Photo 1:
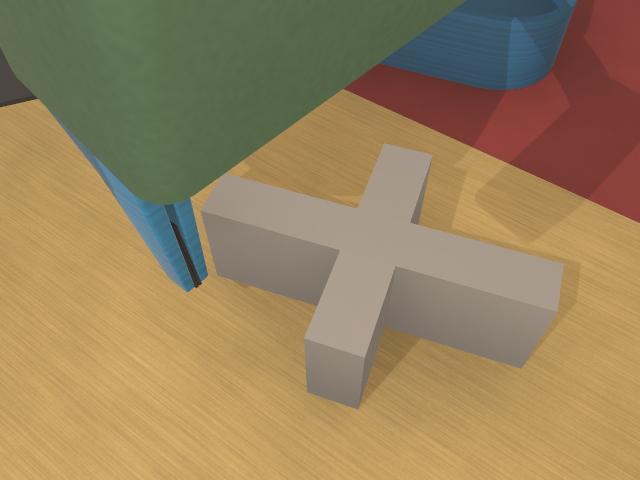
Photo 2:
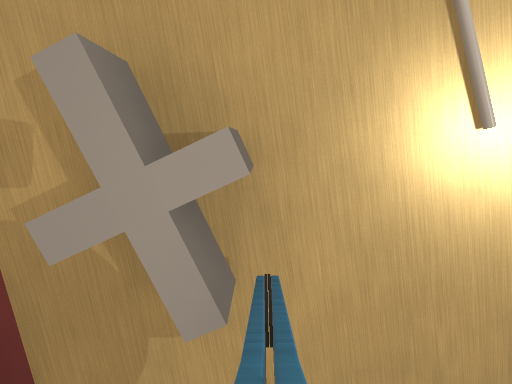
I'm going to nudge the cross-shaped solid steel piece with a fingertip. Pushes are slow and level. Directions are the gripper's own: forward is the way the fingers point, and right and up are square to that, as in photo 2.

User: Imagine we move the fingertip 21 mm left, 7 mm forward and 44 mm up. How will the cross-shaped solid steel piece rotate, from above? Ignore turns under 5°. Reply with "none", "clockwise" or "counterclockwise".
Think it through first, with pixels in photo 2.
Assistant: The push goes from (267, 284) to (200, 160).
In photo 2, it goes mostly up.
The center of mass is at (153, 190). Projected to the push's height, it's at (147, 193).
The push's line passes right of the center of mass.
Pushing up, right of the center of mass, turns it counterclockwise.
Answer: counterclockwise
